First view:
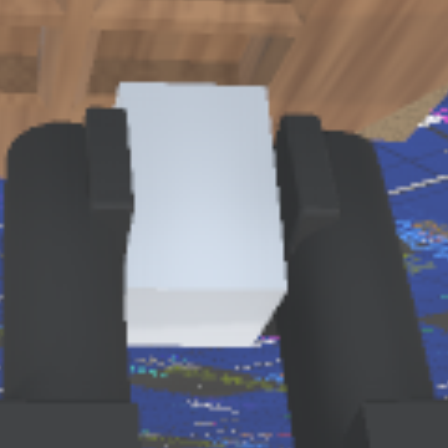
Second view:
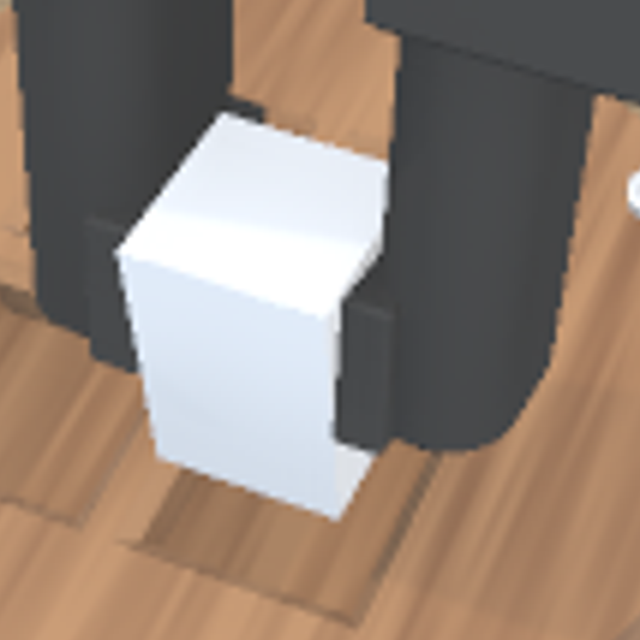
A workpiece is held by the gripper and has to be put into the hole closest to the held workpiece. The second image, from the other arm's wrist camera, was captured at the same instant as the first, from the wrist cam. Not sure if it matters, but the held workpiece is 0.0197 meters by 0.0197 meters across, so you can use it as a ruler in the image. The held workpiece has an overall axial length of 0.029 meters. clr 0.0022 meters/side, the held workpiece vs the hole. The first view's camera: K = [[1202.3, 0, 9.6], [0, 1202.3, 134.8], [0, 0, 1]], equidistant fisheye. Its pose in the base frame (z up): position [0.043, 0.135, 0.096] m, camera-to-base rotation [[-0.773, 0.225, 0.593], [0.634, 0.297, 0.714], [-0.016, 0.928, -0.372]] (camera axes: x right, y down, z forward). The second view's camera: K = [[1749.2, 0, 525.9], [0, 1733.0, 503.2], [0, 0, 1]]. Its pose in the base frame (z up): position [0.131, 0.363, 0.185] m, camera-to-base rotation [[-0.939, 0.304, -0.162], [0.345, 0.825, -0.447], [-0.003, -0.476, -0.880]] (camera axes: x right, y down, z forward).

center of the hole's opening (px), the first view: (177, 76)
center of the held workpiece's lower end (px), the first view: (181, 122)
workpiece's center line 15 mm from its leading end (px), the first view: (188, 219)
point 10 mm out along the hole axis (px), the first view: (180, 141)
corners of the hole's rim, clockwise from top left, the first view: (103, 35), (278, 42), (241, 111), (85, 106)
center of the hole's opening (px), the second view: (291, 474)
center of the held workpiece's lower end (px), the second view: (290, 418)
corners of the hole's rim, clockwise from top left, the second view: (238, 352), (441, 419), (349, 607), (136, 532)
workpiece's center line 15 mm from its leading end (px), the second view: (281, 318)
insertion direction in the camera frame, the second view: [0.00, 0.48, 0.88]
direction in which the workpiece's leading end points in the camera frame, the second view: [-0.05, 0.59, 0.80]
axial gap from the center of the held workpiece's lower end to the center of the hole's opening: 8.1 mm
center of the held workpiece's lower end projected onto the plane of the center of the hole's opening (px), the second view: (300, 457)
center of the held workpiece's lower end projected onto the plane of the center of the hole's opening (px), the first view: (179, 69)
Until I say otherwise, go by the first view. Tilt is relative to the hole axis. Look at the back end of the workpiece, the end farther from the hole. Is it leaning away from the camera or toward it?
Toward it
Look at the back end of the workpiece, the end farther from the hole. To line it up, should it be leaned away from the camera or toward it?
Away
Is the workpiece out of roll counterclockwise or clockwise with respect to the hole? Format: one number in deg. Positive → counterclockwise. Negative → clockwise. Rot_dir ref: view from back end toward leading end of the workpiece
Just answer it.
0.0
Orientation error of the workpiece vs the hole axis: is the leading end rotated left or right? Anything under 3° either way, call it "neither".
neither
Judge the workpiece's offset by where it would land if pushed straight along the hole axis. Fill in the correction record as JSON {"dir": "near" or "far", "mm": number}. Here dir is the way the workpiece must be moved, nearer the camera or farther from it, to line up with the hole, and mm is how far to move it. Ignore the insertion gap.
{"dir": "far", "mm": 2.3}
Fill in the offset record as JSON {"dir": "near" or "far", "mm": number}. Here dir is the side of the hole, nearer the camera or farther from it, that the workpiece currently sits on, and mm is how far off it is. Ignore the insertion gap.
{"dir": "near", "mm": 2.3}
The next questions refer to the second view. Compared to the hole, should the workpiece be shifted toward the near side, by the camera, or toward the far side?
Toward the near side, 1.9 mm.
